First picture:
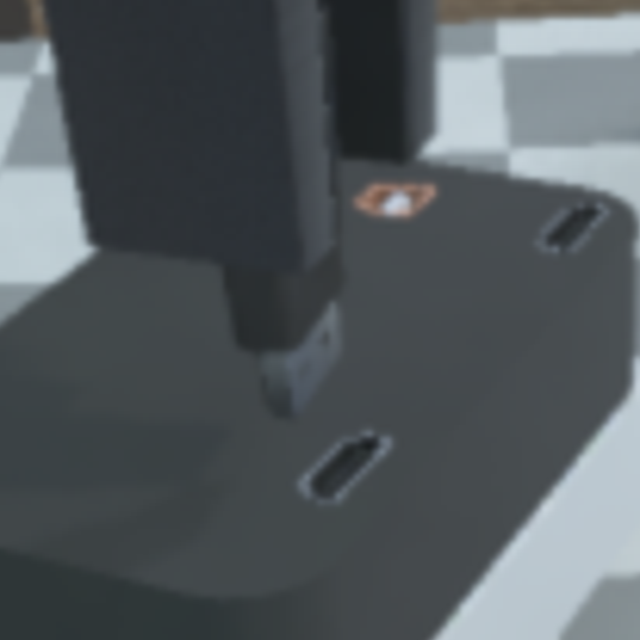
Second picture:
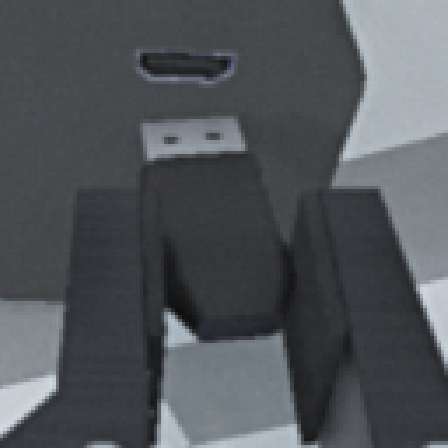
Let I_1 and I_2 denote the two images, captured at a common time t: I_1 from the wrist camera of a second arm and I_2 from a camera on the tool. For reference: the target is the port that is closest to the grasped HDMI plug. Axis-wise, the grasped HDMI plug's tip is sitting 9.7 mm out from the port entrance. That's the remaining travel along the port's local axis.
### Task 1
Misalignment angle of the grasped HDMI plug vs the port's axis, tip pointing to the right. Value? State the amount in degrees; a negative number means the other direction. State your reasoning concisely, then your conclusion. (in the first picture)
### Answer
Tip at [300, 384]
10 mm back along its center line: [289, 305]
If it were straight, that would be at [292, 301]
The difference has a component of 3.8 px to the left
At about 9.3 px/mm, that's 3.8 / 9.3 = 0.4 mm
Its tail end leans asin(0.4 / 10) = 2° that way, so its tip points to the right
So: 2

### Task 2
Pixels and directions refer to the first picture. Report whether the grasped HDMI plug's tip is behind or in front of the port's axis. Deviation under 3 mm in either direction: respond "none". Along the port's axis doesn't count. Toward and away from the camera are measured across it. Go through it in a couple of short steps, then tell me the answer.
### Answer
The first picture: tip at [300, 384], port at [343, 466]
The second picture: tip at [186, 130], port at [184, 65]
Let g be the gap along the axis, d the offset away from the first picture's camera, and s the offset to the right in the first picture
s ≈ -3.9 mm
In the first picture it looks 9.4 mm out along the axis: 0.86 g + 0.51 d = 9.4
In the second picture it looks -1.1 mm across the axis (right is positive): -0.97 d - 0.26 s = -1.1
Solving: g = 9.6 mm, d = 2.2 mm
So: none

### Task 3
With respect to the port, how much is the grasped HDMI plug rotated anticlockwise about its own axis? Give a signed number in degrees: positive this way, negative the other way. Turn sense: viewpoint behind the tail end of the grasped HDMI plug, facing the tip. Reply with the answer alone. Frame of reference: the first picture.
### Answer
6

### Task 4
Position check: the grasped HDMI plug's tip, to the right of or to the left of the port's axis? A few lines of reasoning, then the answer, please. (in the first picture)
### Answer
Tip at [300, 384], port at [343, 466]
Gap along the axis ≈ 9.7 mm
Pushed straight in, it lands at [307, 459]
Its miss has a component of 34.6 px to the left
Scale that way ≈ 8.79 px/mm
Offset = 34.6 / 8.79 = 3.9 mm
So: Left
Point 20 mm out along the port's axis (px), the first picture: [330, 305]
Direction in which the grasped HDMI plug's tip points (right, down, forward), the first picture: [0.07, 0.69, 0.72]
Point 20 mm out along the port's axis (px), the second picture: [197, 154]
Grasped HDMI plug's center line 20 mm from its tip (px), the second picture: [213, 228]
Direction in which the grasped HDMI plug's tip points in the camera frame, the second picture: [-0.11, -0.70, 0.71]
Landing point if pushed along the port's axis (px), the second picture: [181, 88]
